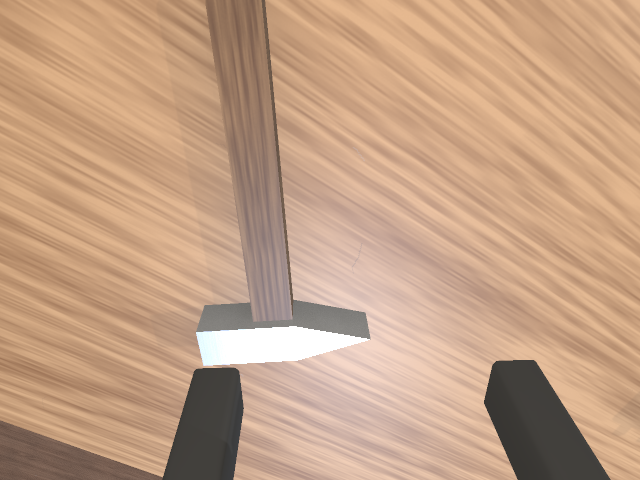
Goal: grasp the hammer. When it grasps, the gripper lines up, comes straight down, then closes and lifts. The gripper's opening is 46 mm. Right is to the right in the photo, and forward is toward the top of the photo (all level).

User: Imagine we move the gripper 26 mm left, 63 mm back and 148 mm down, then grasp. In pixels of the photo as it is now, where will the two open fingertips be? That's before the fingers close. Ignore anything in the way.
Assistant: (236, 264) and (322, 262)

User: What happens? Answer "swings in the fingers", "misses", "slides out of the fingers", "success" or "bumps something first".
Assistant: success

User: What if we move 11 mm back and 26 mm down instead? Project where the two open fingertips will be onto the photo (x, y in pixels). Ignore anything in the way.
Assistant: (258, 336) and (441, 332)

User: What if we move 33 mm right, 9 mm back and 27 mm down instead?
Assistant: (389, 326) and (569, 322)
